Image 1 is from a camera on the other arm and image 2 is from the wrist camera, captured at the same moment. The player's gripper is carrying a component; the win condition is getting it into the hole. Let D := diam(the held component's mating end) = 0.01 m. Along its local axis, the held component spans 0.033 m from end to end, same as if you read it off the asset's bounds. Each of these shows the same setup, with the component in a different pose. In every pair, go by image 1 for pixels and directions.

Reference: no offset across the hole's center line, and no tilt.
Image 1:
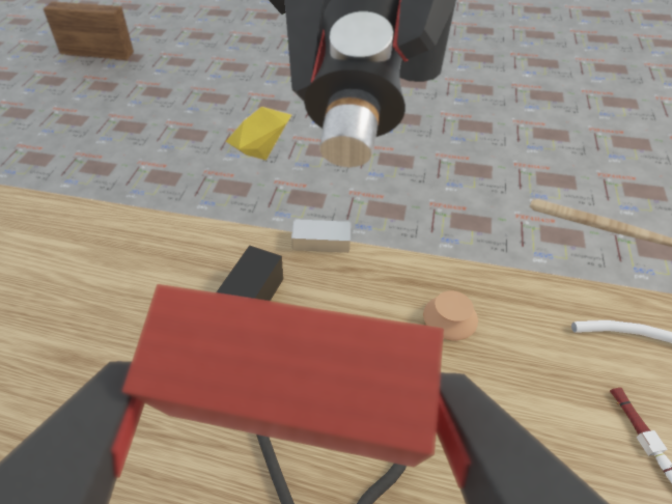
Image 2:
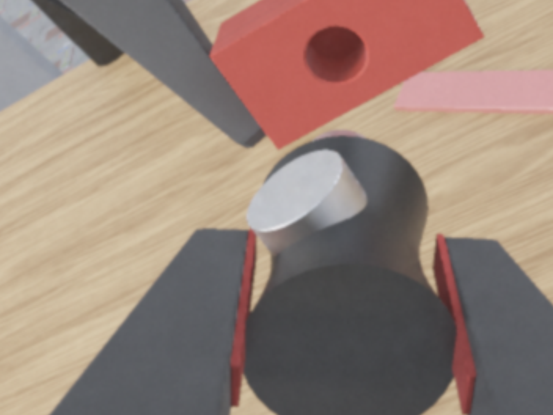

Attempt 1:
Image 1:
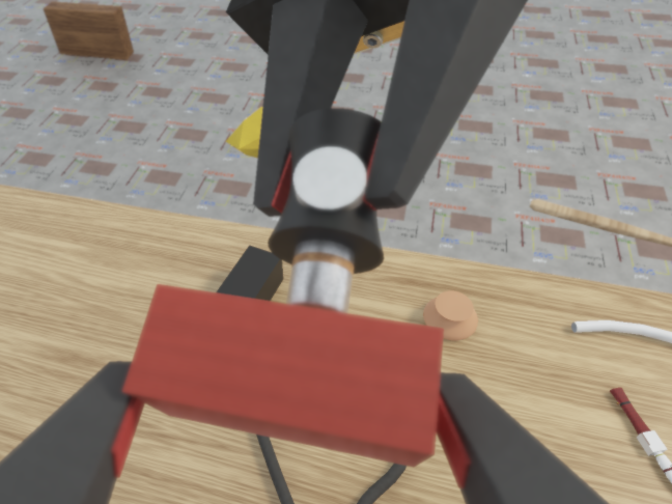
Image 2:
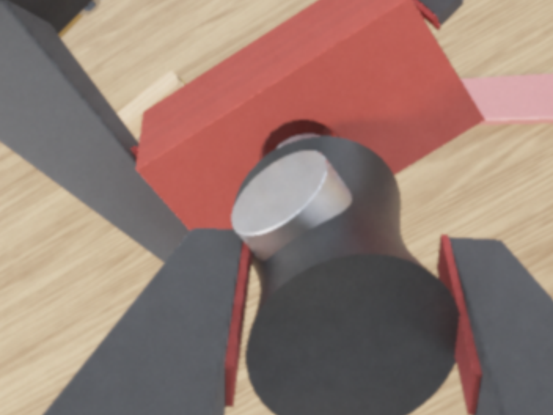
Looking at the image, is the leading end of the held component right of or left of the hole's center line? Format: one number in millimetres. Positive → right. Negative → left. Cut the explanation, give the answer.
0
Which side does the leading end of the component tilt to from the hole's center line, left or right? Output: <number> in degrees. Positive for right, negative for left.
2
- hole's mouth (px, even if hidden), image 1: [313, 330]
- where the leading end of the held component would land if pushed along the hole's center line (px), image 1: [312, 330]
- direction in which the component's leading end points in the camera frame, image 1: [-0.17, 0.91, -0.38]

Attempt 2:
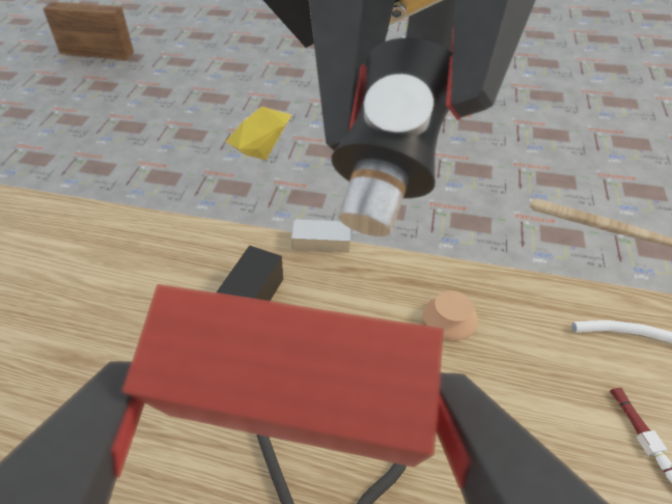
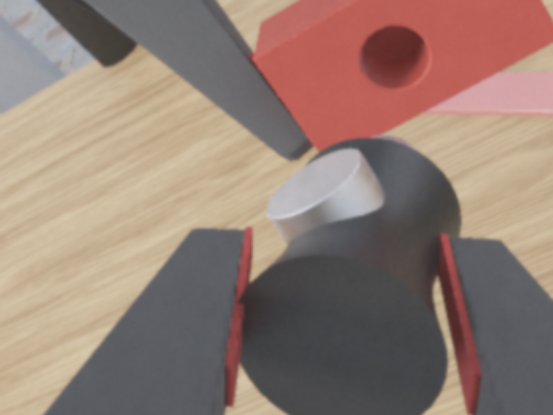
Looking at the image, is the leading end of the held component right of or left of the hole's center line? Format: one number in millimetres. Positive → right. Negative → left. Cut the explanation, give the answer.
5
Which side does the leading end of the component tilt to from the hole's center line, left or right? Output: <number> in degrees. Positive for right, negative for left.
-9
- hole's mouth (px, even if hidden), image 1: [313, 330]
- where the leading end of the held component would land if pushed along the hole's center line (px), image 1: [346, 342]
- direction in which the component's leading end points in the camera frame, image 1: [-0.34, 0.91, -0.25]

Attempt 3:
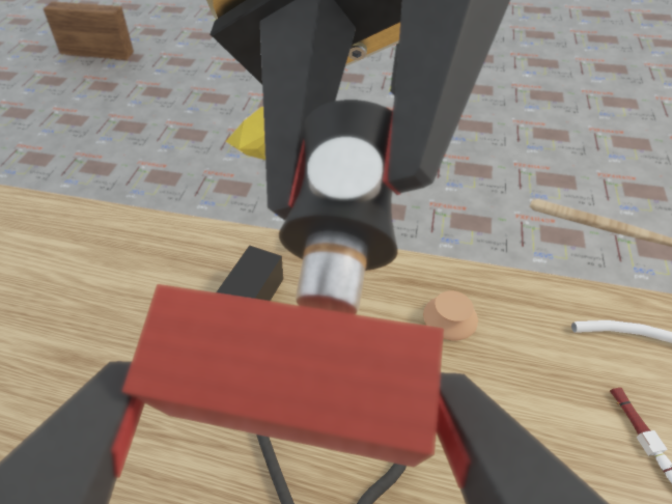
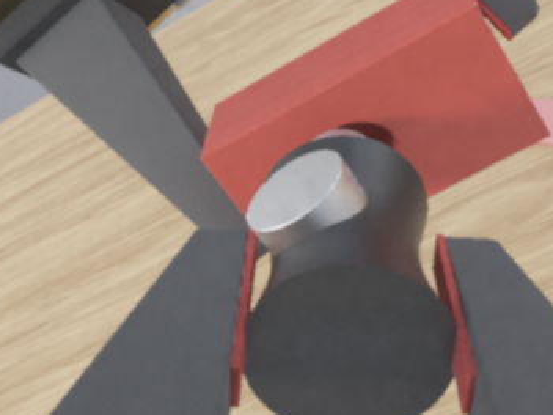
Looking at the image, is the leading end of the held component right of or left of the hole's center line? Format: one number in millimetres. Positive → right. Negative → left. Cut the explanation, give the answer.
1
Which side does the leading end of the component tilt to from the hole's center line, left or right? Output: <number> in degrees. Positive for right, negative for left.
0
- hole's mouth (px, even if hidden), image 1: [313, 330]
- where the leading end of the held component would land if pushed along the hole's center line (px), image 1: [322, 327]
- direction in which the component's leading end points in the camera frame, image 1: [-0.20, 0.89, -0.41]

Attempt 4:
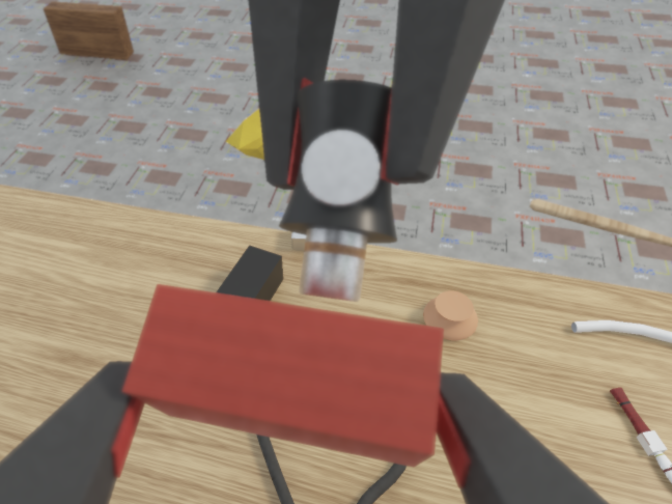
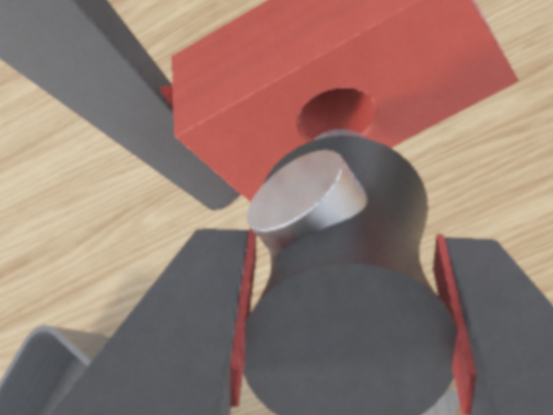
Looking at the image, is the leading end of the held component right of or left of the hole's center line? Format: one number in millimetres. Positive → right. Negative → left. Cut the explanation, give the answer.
2
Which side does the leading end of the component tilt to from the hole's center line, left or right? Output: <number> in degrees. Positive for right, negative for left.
3
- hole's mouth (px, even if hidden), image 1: [313, 330]
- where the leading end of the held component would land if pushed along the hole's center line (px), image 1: [322, 334]
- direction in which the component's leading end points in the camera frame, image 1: [-0.14, 0.99, -0.08]

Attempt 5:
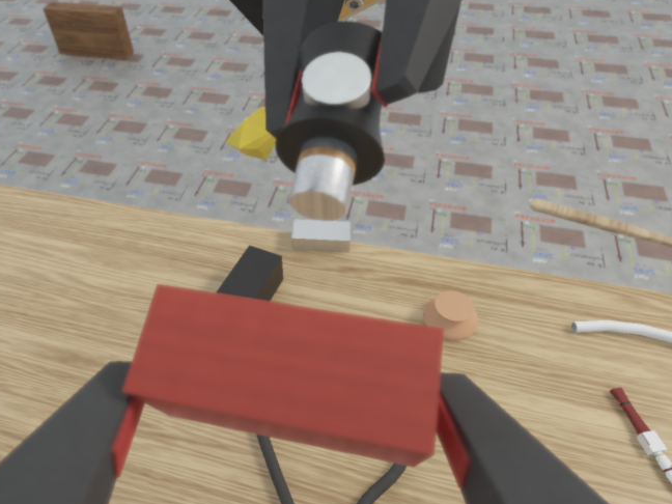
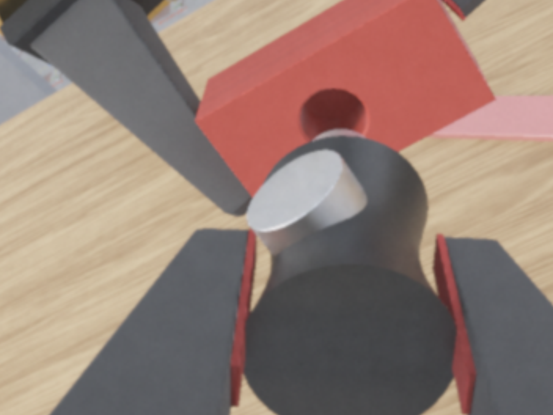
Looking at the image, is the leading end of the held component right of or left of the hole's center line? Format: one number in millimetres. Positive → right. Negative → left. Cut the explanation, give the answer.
-3
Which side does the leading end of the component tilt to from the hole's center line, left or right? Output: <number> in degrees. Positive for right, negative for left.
-1
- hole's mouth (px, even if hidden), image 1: [313, 330]
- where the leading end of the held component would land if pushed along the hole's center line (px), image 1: [294, 321]
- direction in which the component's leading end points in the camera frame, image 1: [-0.22, 0.88, -0.41]
